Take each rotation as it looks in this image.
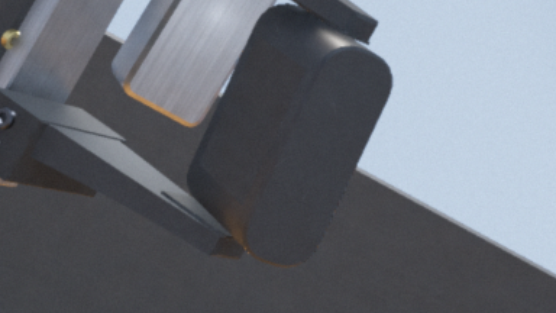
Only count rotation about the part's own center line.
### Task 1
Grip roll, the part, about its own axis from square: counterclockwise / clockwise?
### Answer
counterclockwise
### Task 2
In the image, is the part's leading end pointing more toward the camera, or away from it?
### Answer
toward
